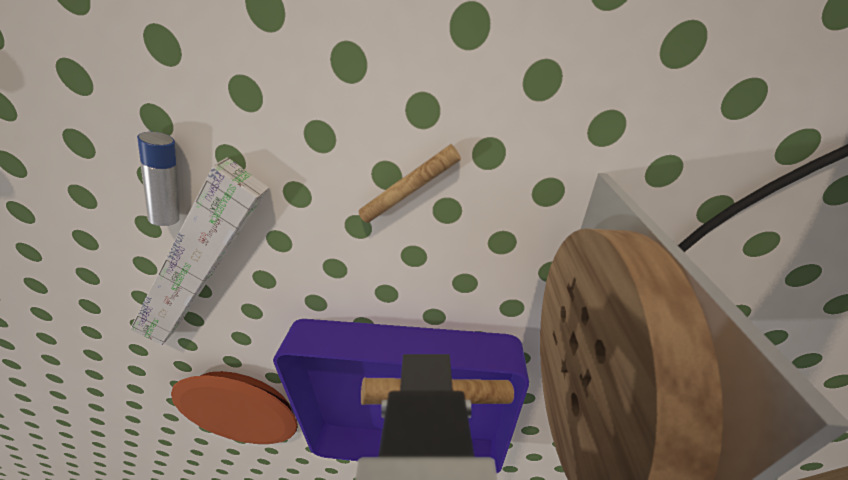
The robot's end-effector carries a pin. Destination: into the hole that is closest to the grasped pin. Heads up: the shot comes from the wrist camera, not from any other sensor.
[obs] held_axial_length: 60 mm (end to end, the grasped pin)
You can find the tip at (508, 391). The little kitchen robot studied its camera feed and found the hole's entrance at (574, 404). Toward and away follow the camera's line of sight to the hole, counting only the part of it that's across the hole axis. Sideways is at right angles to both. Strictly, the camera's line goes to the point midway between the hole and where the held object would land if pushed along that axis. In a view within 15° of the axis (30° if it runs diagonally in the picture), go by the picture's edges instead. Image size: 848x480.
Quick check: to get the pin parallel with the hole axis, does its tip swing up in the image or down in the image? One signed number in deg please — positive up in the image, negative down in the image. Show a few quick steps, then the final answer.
Tip at (508, 391)
50 mm back along its center line: (390, 391)
If it were straight, that would be at (389, 382)
The difference has a component of 8.9 px down in the image
At about 2.73 px/mm, that's 8.9 / 2.73 = 3.3 mm
Its rear end leans asin(3.3 / 50) = 4° that way, so its tip points up in the image
=> -4
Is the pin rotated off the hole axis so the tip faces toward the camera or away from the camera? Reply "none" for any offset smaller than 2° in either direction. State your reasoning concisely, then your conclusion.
If it were straight, the pin would be seen about 80° from end-on
It's seen about 58° from end-on
Its rear end leans 80 - 58 = 22° toward the camera, so its tip points away from the camera
=> Away
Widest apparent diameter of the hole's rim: 25 px
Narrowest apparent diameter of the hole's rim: 8 px
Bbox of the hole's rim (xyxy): [570, 392, 579, 417]
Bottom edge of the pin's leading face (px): (508, 403)
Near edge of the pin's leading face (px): (514, 391)
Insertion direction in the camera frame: [1.00, 0.05, -0.07]
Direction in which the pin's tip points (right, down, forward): [0.95, 0.13, 0.29]
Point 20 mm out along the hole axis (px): (524, 400)
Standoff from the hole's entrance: 26.8 mm
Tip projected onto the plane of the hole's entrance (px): (574, 397)
